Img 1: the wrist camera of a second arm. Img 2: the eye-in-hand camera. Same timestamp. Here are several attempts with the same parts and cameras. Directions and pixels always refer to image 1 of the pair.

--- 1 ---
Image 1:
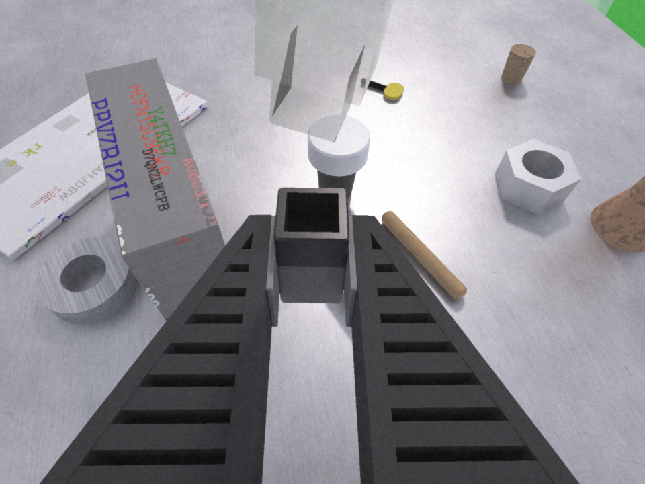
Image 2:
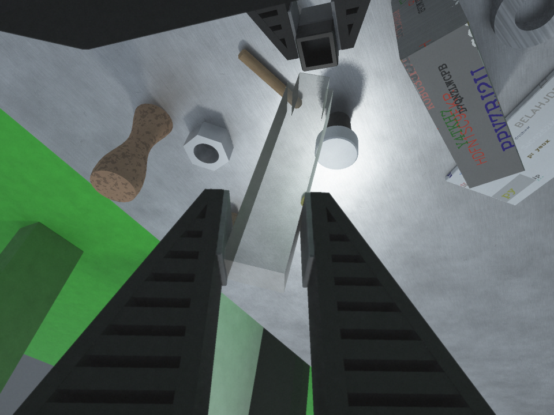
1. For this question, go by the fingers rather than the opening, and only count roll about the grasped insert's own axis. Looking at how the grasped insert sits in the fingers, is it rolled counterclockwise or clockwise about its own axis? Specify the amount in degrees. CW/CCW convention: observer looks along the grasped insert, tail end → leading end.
2° counterclockwise
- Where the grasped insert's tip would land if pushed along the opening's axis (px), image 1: (311, 211)

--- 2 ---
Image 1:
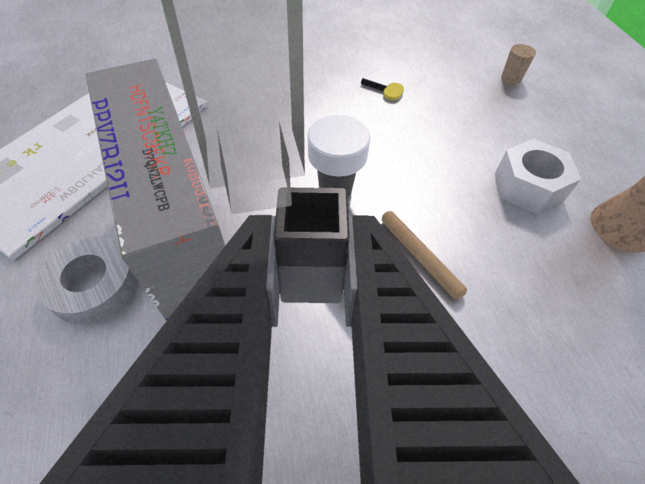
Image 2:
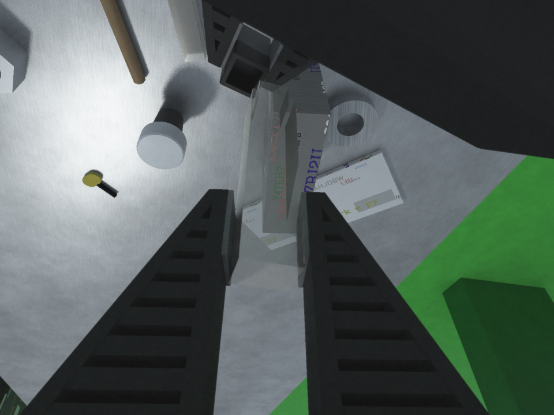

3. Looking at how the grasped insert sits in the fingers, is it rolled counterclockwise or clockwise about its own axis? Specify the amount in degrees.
14° clockwise
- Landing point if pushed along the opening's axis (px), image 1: (262, 220)

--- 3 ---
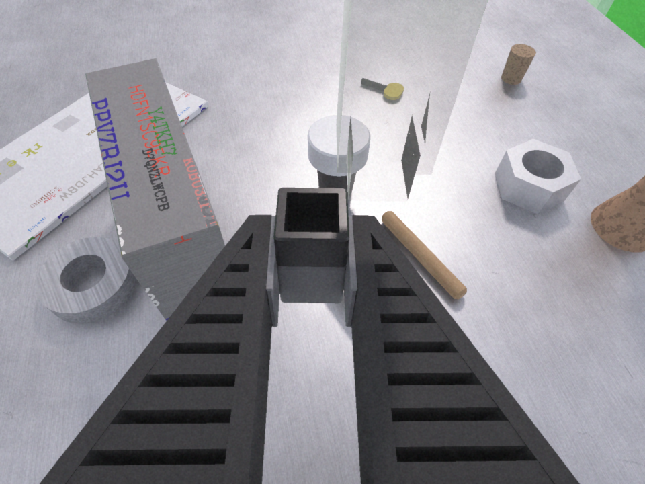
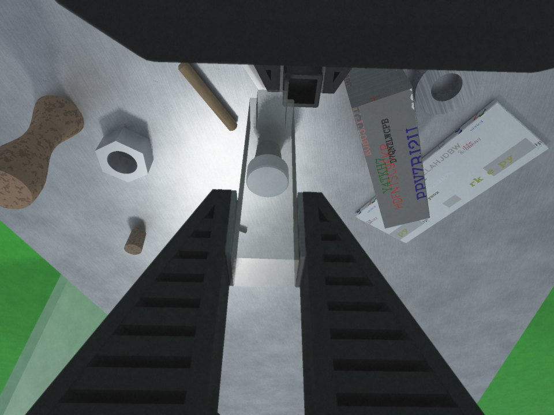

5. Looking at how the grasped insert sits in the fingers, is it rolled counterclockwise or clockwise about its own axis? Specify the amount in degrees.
0°
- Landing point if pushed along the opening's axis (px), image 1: (369, 215)

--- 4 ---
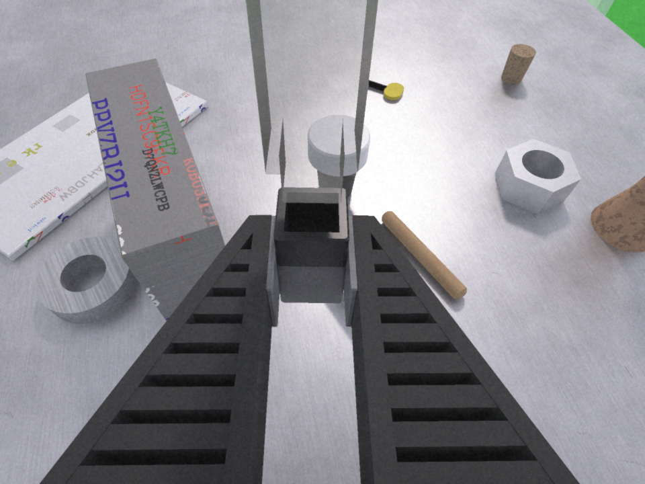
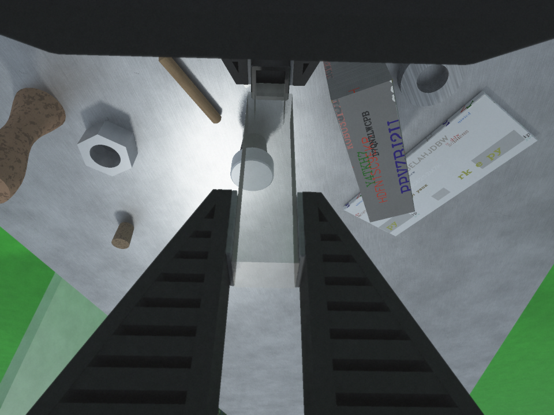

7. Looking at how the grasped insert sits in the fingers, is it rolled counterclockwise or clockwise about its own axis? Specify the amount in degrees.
0°
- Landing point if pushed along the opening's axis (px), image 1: (312, 211)
